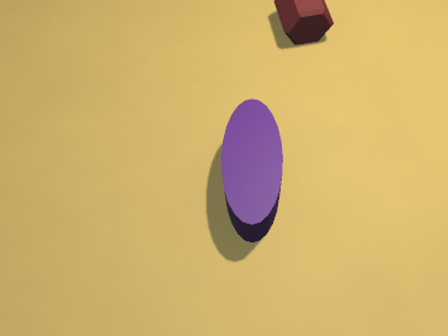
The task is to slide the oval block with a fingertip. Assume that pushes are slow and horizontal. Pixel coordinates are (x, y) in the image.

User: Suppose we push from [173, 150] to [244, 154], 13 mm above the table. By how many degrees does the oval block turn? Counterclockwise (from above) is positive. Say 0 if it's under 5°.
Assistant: -19
